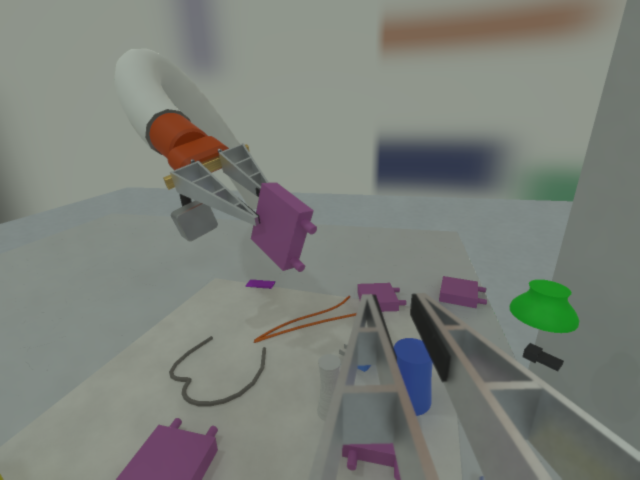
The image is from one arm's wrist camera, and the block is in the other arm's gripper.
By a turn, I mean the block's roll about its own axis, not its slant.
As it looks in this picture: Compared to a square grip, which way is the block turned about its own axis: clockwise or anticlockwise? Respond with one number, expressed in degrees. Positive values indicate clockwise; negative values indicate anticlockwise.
+21
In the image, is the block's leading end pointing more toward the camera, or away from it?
Toward
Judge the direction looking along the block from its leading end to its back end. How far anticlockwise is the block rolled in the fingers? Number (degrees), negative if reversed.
-21
